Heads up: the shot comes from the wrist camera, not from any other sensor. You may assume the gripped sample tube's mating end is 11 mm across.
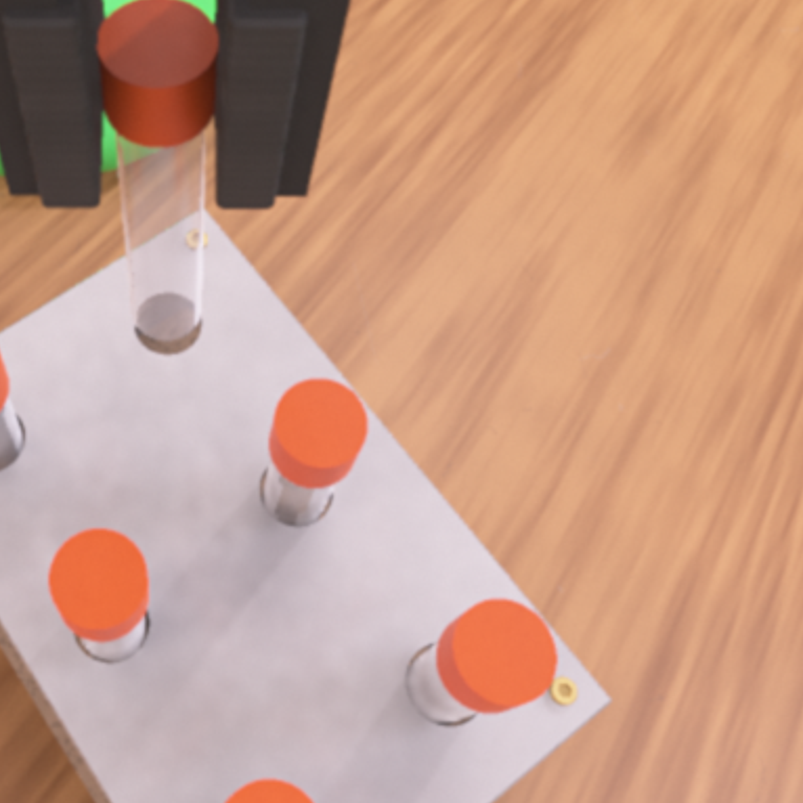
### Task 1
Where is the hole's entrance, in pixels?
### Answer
[167, 323]
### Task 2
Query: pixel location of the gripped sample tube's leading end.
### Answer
[166, 312]
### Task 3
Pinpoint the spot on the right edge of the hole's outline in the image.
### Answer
[202, 323]
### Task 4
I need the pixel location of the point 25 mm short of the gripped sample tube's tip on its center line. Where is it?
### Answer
[163, 226]
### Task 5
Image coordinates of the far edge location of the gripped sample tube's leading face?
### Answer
[166, 284]
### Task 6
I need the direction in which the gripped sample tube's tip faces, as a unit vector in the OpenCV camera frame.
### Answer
[0.02, 0.50, 0.86]
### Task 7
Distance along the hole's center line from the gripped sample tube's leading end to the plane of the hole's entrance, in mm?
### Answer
25.1 mm
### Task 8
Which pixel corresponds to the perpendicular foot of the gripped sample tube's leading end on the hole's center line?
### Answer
[167, 259]
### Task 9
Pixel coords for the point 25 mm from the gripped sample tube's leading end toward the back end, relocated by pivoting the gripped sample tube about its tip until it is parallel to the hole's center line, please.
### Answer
[165, 235]
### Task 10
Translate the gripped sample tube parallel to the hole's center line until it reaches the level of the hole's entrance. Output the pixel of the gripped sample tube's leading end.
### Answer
[166, 371]
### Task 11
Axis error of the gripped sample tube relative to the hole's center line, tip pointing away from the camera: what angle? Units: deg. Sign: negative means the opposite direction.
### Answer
-4
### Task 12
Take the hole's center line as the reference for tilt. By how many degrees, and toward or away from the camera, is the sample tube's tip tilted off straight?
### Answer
4 degrees, toward the camera.
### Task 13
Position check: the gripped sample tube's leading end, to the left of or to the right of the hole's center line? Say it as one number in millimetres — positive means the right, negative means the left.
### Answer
-0.3
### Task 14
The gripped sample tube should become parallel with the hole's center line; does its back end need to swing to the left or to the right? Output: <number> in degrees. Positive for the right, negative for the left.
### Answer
1
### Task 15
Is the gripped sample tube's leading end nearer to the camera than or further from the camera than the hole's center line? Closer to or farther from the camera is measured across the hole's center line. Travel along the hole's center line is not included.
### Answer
nearer
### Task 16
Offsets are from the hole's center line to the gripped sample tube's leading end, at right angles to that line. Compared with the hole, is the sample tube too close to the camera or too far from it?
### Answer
Too close
